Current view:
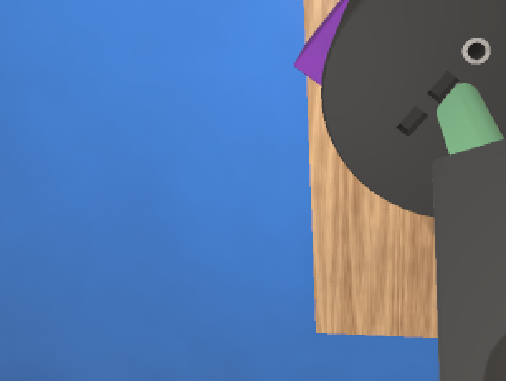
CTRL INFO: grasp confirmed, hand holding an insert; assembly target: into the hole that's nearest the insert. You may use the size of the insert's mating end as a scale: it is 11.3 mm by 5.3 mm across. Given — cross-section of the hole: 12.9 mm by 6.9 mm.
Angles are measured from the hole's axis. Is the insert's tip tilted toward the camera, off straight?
Yes.
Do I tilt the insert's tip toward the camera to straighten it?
No.
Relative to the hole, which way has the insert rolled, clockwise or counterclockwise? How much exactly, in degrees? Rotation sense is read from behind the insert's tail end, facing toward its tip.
2° counterclockwise
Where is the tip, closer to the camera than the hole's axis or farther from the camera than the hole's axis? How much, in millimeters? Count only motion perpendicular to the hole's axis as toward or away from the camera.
1.4 mm closer
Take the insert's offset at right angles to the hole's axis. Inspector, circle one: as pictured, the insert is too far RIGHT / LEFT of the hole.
Right
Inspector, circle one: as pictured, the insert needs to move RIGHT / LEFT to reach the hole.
Left
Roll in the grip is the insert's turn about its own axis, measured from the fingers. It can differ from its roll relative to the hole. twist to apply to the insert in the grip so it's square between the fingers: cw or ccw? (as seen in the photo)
cw
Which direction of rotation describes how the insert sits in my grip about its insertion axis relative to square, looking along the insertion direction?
Counterclockwise
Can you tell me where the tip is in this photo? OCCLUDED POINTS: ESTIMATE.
(454, 96)
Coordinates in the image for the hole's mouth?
(443, 87)
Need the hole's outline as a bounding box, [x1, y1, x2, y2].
[426, 70, 460, 103]
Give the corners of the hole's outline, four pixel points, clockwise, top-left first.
(447, 70), (460, 80), (439, 103), (426, 93)
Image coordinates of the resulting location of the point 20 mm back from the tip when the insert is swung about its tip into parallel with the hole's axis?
(462, 124)
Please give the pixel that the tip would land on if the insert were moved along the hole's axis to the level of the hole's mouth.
(450, 82)
